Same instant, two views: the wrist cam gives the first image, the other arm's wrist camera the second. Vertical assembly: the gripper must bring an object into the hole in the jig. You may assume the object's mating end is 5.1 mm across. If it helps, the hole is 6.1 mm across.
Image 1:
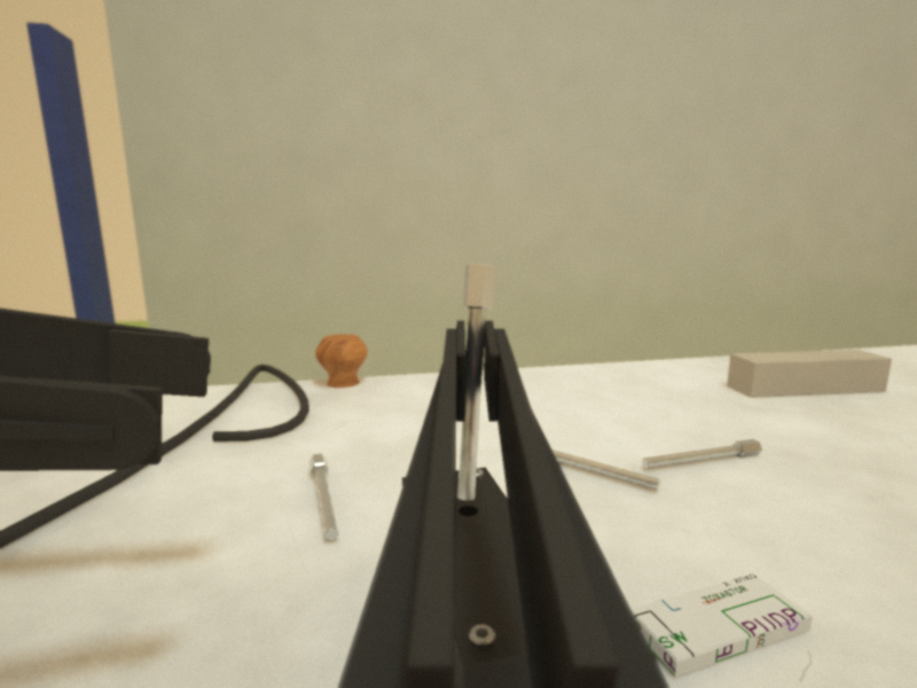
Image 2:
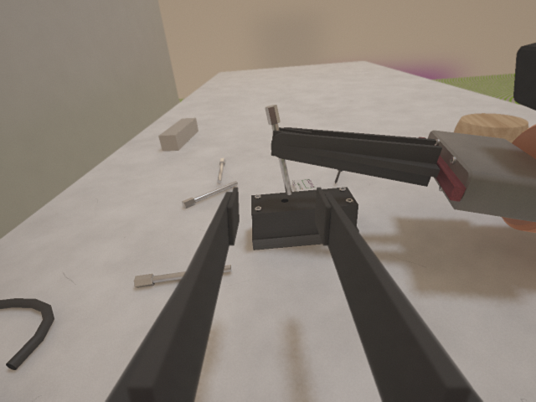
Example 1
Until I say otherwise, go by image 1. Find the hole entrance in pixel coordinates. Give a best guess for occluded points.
(468, 510)

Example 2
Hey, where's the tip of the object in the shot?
(466, 498)

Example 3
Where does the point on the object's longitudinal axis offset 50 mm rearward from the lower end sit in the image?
(476, 327)

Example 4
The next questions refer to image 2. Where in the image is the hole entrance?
(284, 200)

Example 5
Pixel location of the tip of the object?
(289, 194)

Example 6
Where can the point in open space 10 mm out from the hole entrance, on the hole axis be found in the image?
(284, 189)

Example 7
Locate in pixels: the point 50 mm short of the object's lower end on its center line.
(276, 131)

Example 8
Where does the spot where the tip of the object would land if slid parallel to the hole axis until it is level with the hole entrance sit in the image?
(289, 201)

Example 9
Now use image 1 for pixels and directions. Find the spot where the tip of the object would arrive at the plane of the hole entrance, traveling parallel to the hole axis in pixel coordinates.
(466, 518)

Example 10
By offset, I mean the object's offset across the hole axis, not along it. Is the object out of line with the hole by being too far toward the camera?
Yes

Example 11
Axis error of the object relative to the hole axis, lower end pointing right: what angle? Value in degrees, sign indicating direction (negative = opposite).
-3

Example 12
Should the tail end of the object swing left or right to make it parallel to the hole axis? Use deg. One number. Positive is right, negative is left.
-3

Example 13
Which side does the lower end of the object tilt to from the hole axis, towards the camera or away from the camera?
Towards

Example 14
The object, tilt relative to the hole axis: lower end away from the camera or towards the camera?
Towards
